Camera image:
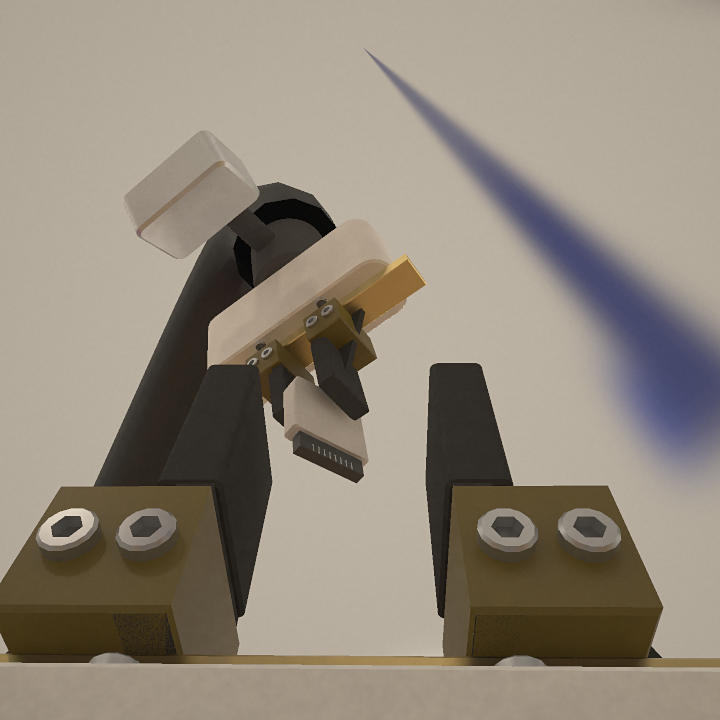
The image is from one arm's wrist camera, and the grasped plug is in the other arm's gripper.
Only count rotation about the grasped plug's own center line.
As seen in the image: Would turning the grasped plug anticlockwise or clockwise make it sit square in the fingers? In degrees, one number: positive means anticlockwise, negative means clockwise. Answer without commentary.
-18
